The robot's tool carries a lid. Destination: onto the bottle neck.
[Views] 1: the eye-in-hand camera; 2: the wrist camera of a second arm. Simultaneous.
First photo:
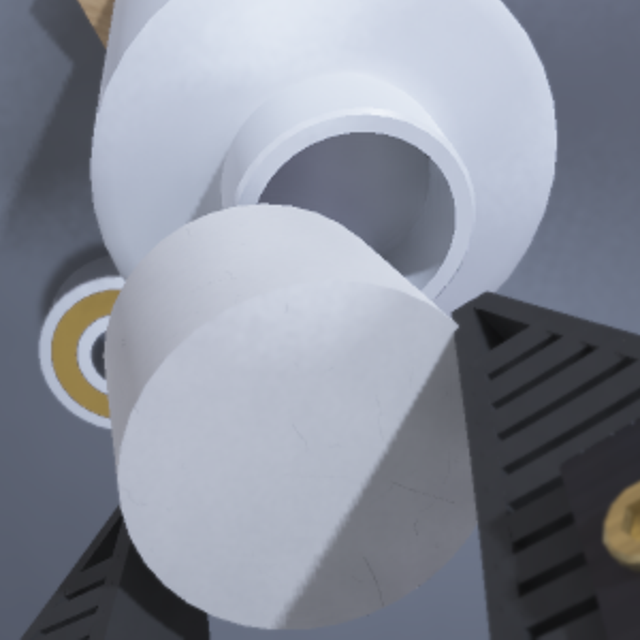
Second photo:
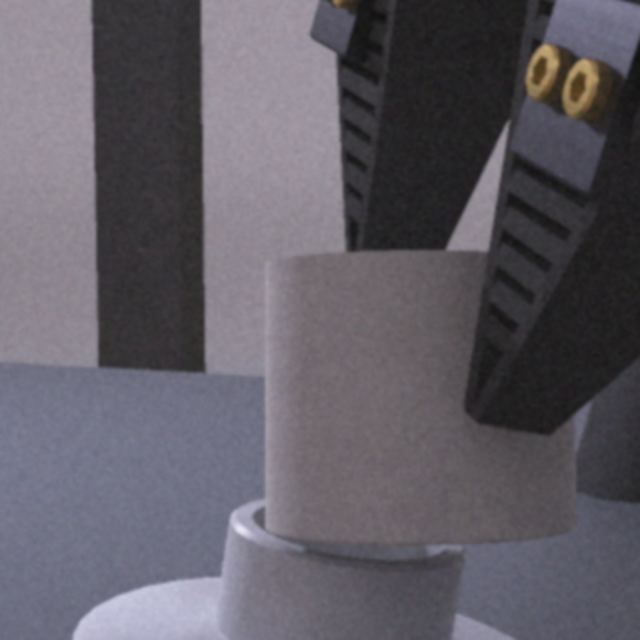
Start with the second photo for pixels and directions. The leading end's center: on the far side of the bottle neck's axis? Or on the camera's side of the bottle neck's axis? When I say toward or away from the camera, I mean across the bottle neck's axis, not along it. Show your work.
The second photo: leading end at (421, 527), bottle neck at (349, 529)
The first photo: leading end at (257, 352), bottle neck at (355, 229)
Let g be the gap along the axis, d the offset away from the second photo's camera, and s the offset to the right in the second photo
s ≈ 8.6 mm
In the second photo it looks 1.4 mm out along the axis: 0.97 g + 0.25 d - 0.01 s = 1.4
In the first photo it looks -16.1 mm across the axis (right is positive): 1.0 d - 0.09 s = -16.1
Solving: g = 5.5 mm, d = -15.3 mm
So: Camera's side
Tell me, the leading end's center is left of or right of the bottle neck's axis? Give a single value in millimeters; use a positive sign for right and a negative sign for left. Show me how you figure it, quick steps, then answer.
Leading end at (421, 527), bottle neck at (349, 529)
Gap along the axis ≈ 5.6 mm
Pushed straight on, it lands at (413, 574)
Its miss has a component of 70.5 px right
Scale that way ≈ 8.21 px/mm
Offset = 70.5 / 8.21 = 8.6 mm
So: 8.6
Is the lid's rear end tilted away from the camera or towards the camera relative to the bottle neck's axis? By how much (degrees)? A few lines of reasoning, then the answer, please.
If it were straight, the lid would be seen about 76° from end-on
It's seen about 84° from end-on
Its rear end leans 84 - 76 = 8° away from the camera, so its leading end points towards the camera
So: 8° away
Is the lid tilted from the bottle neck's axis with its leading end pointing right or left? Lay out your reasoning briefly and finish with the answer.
Leading end at (421, 527)
30 mm back along its center line: (419, 270)
If it were straight, that would be at (462, 273)
The difference has a component of 42.9 px left
At about 8.6 px/mm, that's 42.9 / 8.6 = 5.0 mm
Its rear end leans asin(5.0 / 30) = 10° that way, so its leading end points right
So: Right
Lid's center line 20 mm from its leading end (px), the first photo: (293, 421)
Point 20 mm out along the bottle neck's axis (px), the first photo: (390, 315)
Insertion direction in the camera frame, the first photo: [-0.05, -0.32, 0.95]
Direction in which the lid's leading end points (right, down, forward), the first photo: [-0.14, -0.12, 0.98]
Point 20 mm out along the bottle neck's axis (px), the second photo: (373, 374)
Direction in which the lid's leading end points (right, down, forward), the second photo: [0.01, 1.00, -0.07]
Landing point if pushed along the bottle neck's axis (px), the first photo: (253, 327)
